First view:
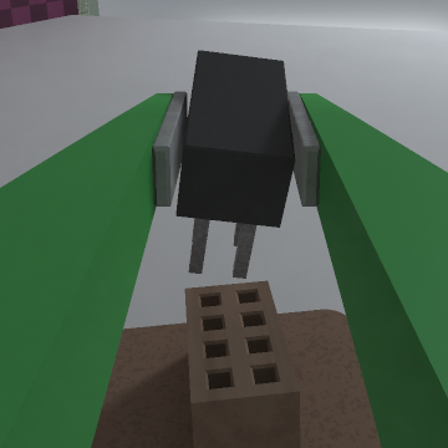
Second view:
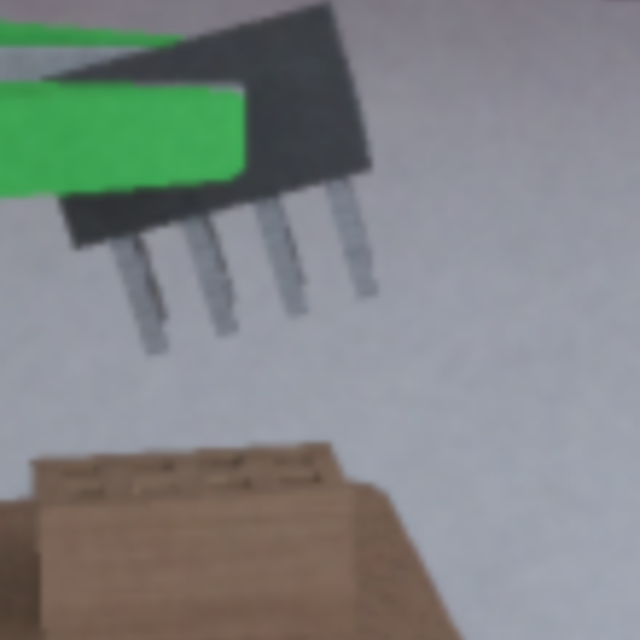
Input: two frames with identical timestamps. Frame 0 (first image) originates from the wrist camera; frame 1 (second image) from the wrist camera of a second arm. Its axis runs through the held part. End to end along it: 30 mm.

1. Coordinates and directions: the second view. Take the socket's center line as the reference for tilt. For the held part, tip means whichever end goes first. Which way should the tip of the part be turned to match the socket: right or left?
Left
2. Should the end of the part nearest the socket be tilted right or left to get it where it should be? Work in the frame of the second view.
left
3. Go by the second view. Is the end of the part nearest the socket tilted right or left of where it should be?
right
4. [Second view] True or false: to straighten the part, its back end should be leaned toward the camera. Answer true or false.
false
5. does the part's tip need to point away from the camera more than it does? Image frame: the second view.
no
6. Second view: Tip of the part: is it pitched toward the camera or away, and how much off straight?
Away, 10°
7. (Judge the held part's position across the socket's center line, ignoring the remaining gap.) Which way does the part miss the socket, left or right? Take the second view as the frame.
right
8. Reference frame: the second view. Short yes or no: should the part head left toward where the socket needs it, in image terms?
Yes
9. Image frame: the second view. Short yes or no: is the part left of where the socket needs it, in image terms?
No
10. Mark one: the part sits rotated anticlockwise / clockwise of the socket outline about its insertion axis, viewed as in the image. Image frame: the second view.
clockwise
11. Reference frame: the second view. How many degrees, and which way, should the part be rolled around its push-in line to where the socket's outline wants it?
6° counterclockwise.
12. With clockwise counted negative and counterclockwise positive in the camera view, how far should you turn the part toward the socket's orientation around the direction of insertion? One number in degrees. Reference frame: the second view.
+6°
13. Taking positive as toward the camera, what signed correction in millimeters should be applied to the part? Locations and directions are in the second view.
+2.2 mm
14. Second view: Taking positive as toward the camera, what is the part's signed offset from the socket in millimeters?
-2.2 mm
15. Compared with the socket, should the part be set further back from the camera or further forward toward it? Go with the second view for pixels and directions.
Further forward
